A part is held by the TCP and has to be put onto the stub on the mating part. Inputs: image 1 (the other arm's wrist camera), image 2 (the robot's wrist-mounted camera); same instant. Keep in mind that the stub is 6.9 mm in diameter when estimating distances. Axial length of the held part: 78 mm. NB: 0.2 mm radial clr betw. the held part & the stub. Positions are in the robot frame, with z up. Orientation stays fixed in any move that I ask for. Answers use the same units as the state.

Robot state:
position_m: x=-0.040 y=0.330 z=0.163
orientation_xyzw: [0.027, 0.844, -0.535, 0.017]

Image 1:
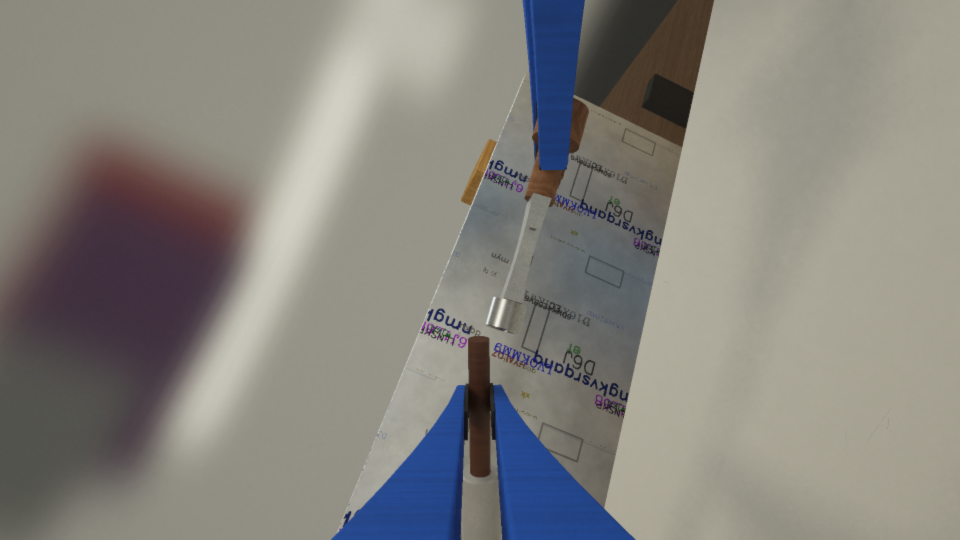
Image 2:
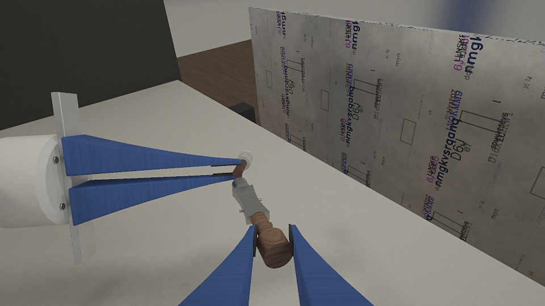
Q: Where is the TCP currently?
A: x=-0.040 y=0.330 z=0.163
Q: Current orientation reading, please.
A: [0.027, 0.844, -0.535, 0.017]
